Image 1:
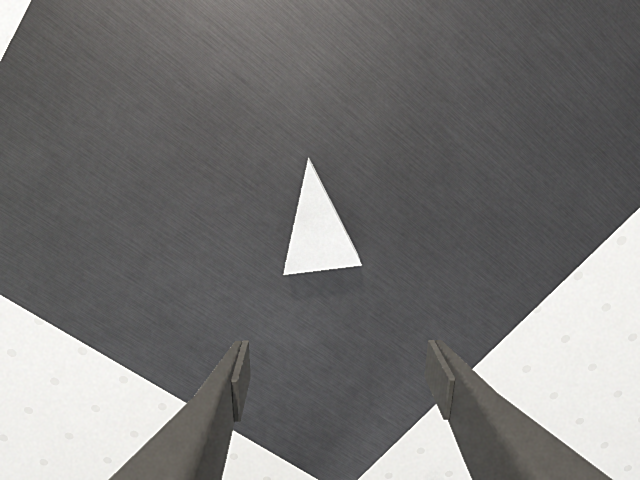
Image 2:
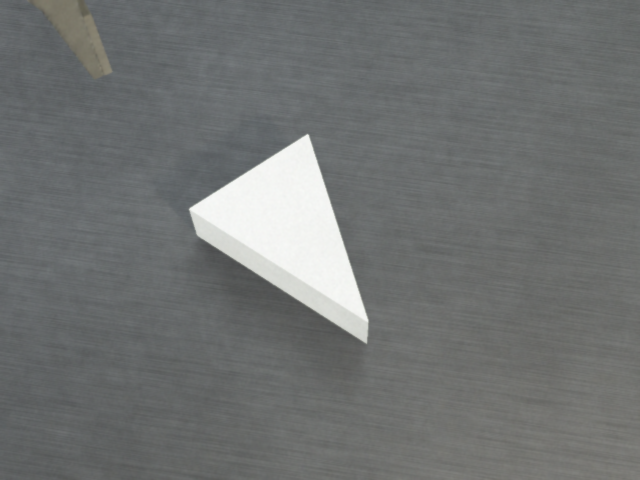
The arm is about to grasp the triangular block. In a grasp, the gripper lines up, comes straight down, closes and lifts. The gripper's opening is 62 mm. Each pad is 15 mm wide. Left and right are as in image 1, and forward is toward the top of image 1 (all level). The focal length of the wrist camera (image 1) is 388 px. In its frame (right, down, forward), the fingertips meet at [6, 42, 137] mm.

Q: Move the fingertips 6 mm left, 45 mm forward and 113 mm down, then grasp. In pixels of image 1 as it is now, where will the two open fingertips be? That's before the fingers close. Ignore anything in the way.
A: [263, 181] and [367, 181]

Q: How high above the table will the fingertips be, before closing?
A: 10 mm

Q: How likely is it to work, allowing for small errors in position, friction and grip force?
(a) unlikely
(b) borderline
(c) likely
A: c

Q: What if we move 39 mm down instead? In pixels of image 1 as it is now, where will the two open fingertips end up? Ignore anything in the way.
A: [263, 306] and [401, 306]

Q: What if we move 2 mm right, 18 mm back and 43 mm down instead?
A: [270, 337] and [401, 337]

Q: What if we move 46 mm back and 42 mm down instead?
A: [267, 389] and [394, 388]

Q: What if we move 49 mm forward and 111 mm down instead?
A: [273, 174] and [379, 175]

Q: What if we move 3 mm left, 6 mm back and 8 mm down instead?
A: [246, 359] and [411, 358]

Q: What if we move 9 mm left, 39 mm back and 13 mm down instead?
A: [238, 420] and [388, 419]

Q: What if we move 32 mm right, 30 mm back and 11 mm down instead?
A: [337, 407] and [490, 405]

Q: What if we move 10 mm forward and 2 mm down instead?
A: [250, 331] and [427, 330]
